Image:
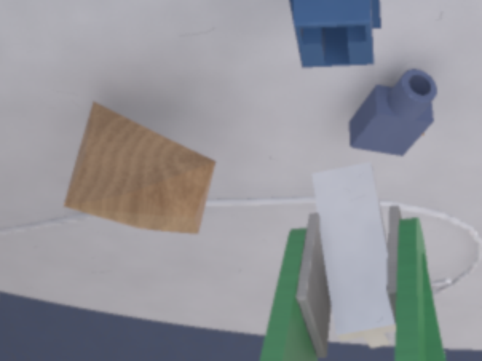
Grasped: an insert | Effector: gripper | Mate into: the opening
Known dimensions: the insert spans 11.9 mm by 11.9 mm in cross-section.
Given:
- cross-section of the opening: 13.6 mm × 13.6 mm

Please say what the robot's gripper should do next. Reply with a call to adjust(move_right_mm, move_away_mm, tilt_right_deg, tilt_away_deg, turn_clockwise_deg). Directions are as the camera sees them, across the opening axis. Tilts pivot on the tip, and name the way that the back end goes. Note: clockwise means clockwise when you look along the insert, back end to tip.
adjust(-1.8, -9.4, -6, 1, 7)
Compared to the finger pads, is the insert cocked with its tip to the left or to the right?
Left
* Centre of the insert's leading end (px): [347, 180]
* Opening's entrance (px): [335, 46]
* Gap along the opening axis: 27.1 mm
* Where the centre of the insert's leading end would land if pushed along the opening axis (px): [343, 71]
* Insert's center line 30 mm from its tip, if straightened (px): [355, 321]
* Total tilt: 6°
